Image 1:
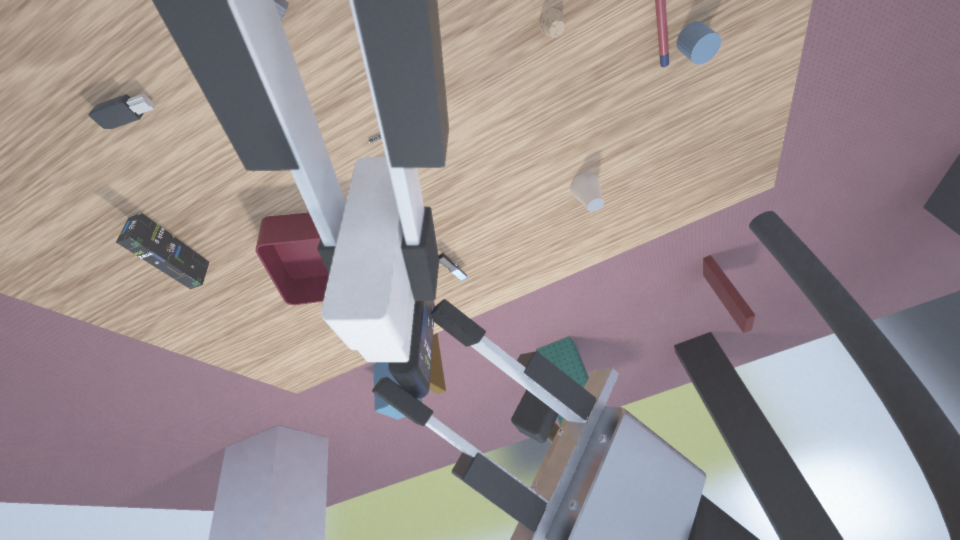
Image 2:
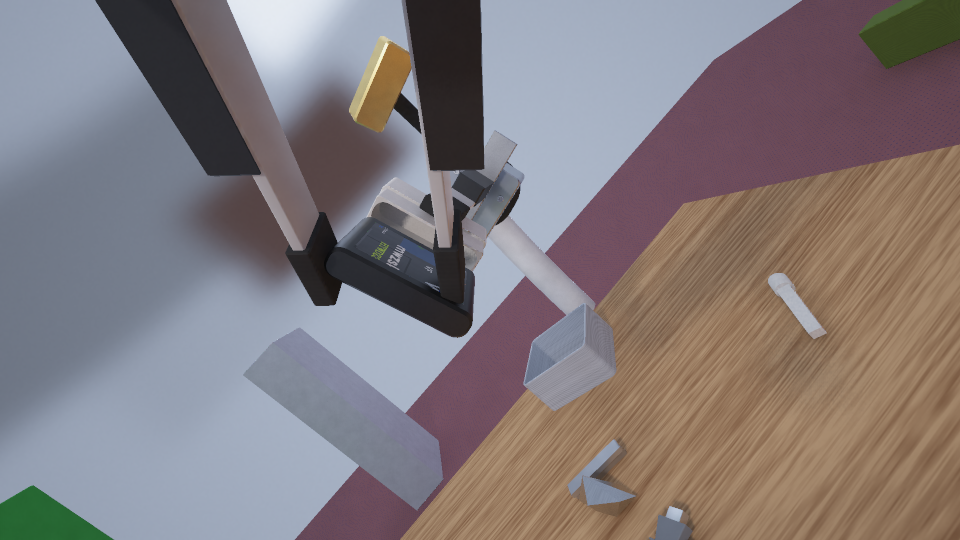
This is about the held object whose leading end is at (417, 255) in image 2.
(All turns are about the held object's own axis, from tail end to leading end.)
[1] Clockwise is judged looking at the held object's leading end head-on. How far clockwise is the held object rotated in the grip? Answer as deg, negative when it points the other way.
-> -32

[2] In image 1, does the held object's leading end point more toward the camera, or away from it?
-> Toward
